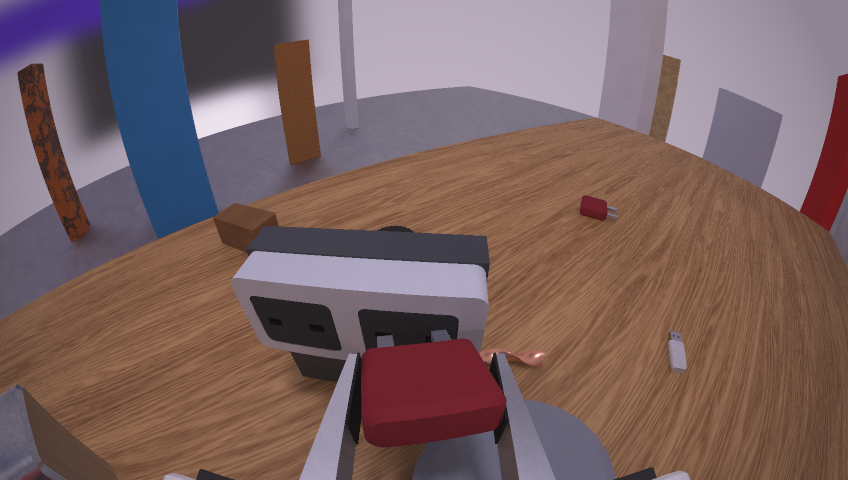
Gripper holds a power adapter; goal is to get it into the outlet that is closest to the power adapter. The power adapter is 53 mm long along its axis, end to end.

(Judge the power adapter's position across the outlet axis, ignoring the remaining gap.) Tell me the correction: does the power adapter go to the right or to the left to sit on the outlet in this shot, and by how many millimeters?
To the left, 1 millimeter
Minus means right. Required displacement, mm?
1 mm
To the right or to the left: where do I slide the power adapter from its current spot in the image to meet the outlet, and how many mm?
To the left, 1 mm
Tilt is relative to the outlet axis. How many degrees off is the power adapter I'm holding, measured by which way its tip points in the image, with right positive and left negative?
-11.7°
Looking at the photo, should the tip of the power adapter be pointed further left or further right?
It should be pointed further right.
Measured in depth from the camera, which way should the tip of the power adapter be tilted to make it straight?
Toward the camera
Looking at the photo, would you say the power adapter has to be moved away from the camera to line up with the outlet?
Yes
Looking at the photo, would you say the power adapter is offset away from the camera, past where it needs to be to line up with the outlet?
No
